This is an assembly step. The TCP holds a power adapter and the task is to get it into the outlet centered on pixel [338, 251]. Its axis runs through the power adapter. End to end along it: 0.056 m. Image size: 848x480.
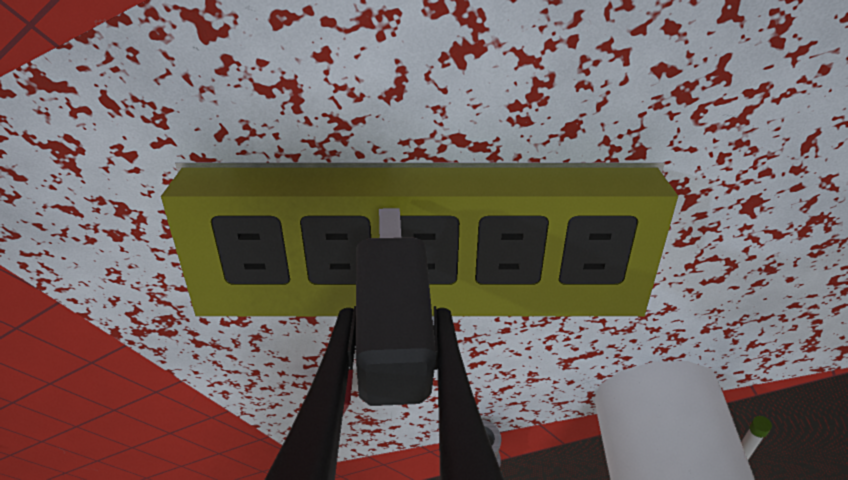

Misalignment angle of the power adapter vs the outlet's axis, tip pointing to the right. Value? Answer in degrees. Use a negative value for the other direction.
-7

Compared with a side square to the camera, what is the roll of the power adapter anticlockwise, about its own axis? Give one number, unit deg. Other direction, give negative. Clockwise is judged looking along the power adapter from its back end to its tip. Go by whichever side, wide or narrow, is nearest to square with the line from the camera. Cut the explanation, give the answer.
-2

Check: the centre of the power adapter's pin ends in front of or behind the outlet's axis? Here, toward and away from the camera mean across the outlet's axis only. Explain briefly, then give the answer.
Tip at (389, 223), outlet at (338, 251)
Gap along the axis ≈ 8.1 mm
Pushed straight in, it lands at (390, 210)
Its miss has a component of 49.0 px toward the viewer
Scale that way ≈ 2.47 px/mm
Offset = 49.0 / 2.47 = 19.8 mm
Answer: In front

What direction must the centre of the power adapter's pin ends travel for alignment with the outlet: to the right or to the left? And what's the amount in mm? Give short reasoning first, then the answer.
Tip at (389, 223), outlet at (338, 251)
Gap along the axis ≈ 8.1 mm
Pushed straight in, it lands at (390, 210)
Its miss has a component of 45.3 px to the right
Scale that way ≈ 2.99 px/mm
Offset = 45.3 / 2.99 = 15.2 mm
Answer: Left, 15.2 mm

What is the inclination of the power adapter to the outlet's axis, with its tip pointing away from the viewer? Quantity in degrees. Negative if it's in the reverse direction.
-13

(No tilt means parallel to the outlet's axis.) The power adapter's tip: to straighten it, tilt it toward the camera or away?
Away, by 13°.
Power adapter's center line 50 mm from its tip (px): (395, 363)
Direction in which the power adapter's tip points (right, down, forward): [-0.07, -0.75, 0.66]
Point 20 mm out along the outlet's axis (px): (330, 288)
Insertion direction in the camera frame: [0.00, -0.56, 0.83]
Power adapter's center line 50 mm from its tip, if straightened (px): (379, 332)
